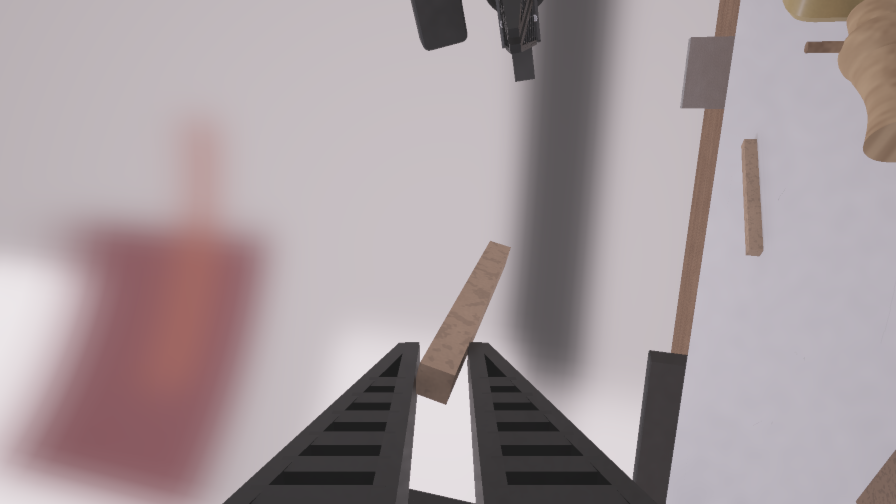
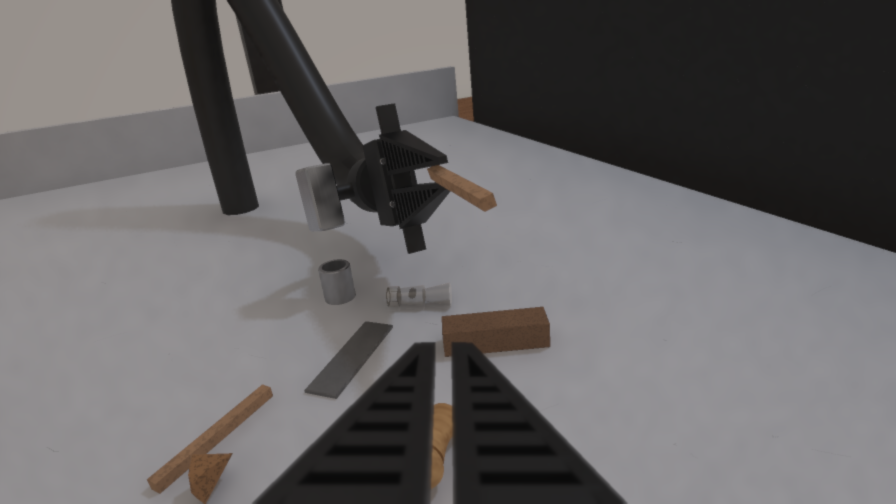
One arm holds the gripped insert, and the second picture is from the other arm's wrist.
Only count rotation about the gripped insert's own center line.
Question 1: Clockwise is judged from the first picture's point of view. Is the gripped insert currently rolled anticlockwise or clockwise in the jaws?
clockwise
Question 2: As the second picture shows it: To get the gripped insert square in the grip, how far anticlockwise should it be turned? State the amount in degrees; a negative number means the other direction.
-14
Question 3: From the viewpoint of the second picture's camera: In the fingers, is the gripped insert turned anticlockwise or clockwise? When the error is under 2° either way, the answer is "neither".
anticlockwise
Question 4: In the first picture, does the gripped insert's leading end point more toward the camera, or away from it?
away
